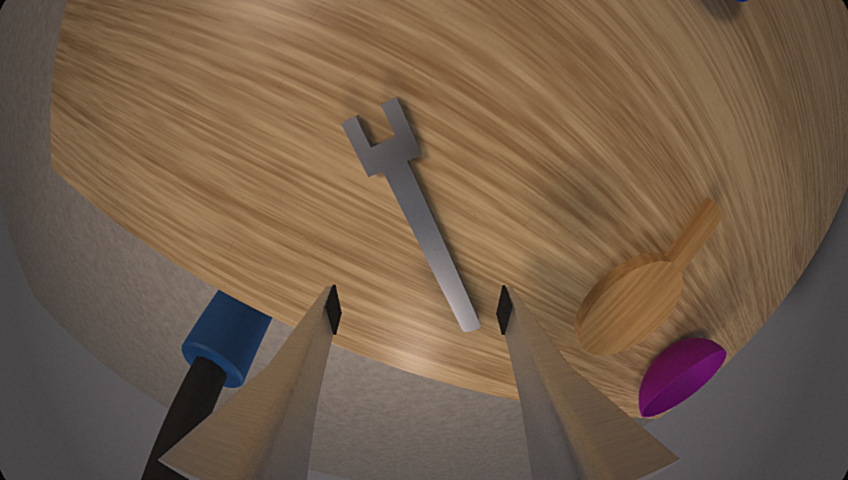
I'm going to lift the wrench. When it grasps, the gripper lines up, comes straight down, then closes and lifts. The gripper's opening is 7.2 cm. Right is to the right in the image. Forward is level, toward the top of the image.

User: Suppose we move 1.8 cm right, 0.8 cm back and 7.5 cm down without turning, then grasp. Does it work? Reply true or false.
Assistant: true

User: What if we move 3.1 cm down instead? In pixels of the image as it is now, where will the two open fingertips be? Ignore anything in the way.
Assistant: (351, 259) and (486, 260)

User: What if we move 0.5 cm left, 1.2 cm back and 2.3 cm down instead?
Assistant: (343, 287) and (477, 287)

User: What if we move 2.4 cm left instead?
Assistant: (291, 297) and (446, 301)

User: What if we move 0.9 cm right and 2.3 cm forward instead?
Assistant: (352, 256) and (528, 256)
